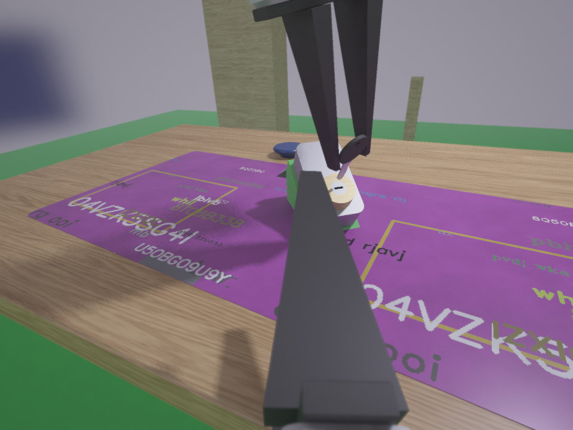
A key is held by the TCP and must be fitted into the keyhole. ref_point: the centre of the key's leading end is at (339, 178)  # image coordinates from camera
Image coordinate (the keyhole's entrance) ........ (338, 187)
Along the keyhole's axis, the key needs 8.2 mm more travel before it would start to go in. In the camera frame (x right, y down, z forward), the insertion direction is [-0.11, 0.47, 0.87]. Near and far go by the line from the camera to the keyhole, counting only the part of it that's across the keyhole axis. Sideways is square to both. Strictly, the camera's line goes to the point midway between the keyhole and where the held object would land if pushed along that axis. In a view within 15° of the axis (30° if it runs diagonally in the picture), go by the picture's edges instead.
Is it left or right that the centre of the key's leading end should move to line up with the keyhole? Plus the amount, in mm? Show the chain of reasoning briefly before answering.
Tip at (339, 178), keyhole at (338, 187)
Gap along the axis ≈ 8.2 mm
Pushed straight in, it lands at (337, 184)
Its miss has a component of 2.9 px left
Scale that way ≈ 1.15 px/mm
Offset = 2.9 / 1.15 = 2.5 mm
So: 2.5 mm right
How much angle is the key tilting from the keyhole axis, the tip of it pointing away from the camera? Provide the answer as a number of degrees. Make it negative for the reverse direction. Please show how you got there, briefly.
Tip at (339, 178)
50 mm back along its center line: (358, 138)
If it were straight, that would be at (358, 138)
The difference has a component of 0.0 px farther from the camera
At about 1.02 px/mm, that's 0.0 / 1.02 = 0.0 mm
Its rear end leans asin(0.0 / 50) = 0° that way
So: 0
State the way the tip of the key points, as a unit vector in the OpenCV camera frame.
[-0.11, 0.47, 0.87]
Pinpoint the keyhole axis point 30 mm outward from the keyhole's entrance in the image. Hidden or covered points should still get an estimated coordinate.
(348, 166)
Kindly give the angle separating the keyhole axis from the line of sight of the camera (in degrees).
37
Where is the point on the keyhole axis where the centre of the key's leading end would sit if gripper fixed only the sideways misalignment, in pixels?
(341, 182)
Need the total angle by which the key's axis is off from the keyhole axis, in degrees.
0
